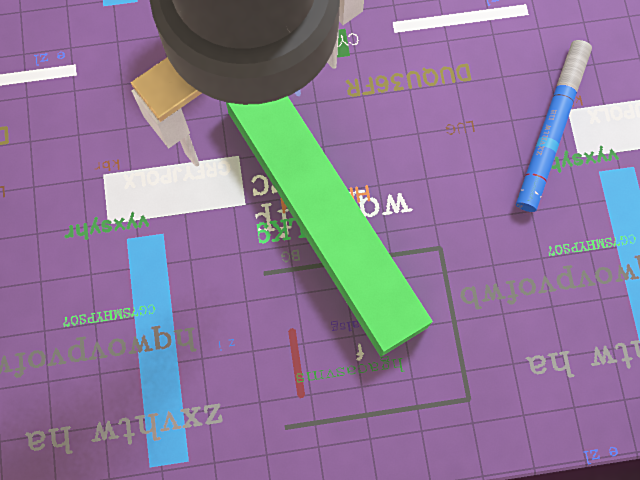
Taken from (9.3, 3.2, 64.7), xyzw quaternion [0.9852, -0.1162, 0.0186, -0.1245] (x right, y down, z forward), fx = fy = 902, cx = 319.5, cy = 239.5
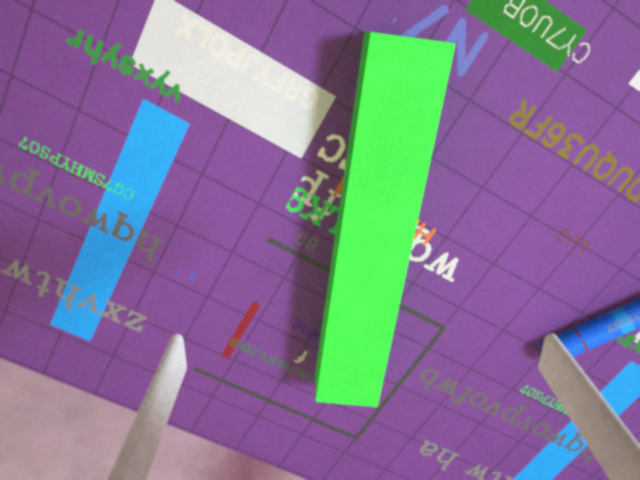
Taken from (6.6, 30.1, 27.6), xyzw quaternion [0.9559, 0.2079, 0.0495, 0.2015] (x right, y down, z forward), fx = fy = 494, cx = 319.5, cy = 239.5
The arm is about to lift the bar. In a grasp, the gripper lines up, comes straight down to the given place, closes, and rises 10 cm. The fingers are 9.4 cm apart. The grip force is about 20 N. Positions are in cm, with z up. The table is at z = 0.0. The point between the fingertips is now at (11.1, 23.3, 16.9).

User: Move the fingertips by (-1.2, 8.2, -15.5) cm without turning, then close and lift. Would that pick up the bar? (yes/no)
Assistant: no
